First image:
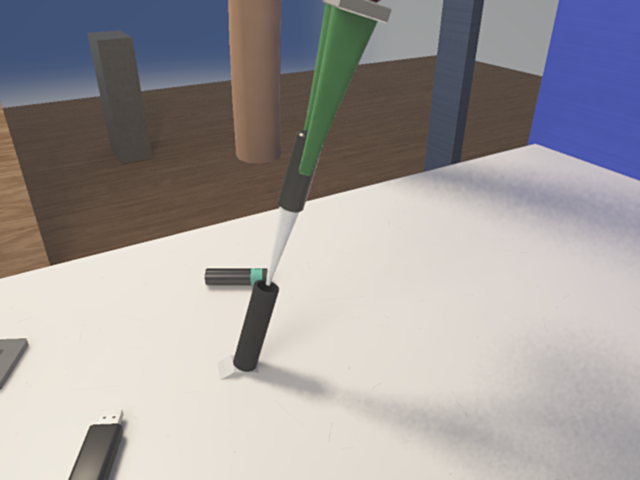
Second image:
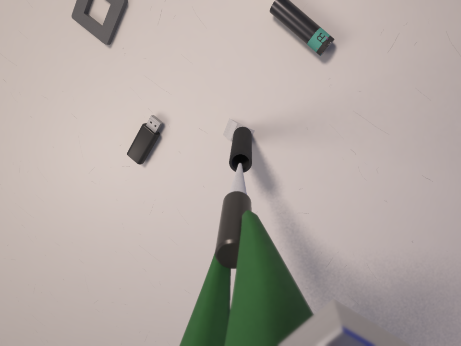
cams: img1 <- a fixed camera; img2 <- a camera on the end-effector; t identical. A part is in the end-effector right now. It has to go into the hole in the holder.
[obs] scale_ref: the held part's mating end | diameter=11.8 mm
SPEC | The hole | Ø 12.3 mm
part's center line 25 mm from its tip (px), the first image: (278, 248)
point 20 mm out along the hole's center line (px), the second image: (239, 174)
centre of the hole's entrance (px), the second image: (240, 162)
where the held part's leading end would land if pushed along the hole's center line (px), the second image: (240, 163)
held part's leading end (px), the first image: (268, 284)
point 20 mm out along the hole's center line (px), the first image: (274, 258)
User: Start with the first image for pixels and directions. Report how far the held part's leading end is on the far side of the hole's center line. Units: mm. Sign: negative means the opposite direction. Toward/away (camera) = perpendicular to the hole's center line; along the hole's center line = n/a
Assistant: -0.7
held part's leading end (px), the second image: (240, 164)
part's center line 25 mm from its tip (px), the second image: (238, 180)
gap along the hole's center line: 2.3 mm
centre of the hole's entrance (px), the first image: (266, 286)
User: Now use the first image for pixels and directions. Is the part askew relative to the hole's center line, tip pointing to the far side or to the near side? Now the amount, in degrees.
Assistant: 0 deg
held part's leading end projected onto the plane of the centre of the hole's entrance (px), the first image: (267, 287)
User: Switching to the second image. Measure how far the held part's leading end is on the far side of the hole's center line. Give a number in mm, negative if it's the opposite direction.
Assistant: 0.7
